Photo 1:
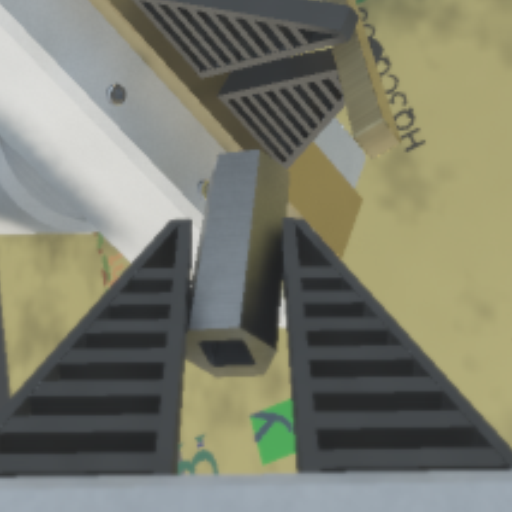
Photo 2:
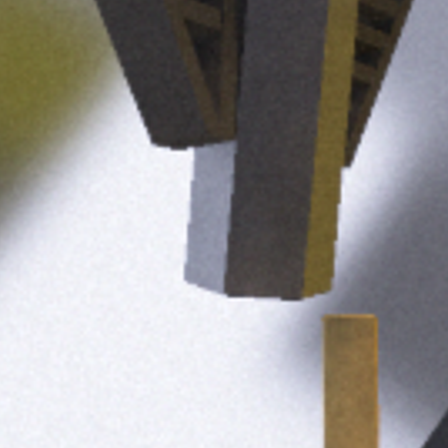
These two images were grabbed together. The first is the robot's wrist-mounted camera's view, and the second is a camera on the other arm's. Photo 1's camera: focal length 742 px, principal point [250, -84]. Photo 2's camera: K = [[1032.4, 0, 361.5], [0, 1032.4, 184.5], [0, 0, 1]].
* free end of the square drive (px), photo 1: [377, 140]
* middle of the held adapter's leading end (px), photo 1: [249, 174]
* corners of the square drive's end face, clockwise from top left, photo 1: [355, 137], [382, 121], [399, 142], [372, 158]
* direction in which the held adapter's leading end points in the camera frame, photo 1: [0.10, -0.54, 0.83]
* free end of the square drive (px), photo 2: [349, 314]
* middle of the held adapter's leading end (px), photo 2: [258, 287]
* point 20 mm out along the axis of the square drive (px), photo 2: [347, 147]
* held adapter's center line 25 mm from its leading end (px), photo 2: [280, 30]
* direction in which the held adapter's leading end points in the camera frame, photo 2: [-0.09, 0.99, 0.06]
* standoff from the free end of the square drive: 1.8 mm
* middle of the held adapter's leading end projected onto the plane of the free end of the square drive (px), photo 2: [258, 306]
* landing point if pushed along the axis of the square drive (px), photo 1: [249, 167]
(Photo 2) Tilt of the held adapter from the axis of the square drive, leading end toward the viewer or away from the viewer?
away
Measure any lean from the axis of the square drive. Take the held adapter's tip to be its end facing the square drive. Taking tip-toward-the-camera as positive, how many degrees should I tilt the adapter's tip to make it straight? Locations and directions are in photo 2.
13 degrees
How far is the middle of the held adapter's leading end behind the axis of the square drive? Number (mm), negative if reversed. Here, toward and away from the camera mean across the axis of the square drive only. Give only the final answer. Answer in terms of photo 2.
-20.7
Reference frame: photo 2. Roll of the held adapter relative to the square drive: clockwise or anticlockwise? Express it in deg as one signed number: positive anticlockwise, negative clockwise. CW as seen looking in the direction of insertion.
-21
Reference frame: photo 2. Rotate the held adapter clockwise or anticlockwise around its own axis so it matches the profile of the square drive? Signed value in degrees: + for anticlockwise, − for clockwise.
21
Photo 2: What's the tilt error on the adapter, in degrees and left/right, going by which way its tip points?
5° left
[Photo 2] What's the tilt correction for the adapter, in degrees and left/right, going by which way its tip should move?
5° right
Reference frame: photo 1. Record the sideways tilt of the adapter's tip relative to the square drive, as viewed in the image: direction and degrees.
Right, 9°
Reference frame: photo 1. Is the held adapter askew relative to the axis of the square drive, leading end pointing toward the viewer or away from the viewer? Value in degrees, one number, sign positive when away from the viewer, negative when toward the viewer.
-11
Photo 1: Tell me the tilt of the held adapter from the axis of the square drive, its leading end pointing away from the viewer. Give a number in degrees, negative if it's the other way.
-11
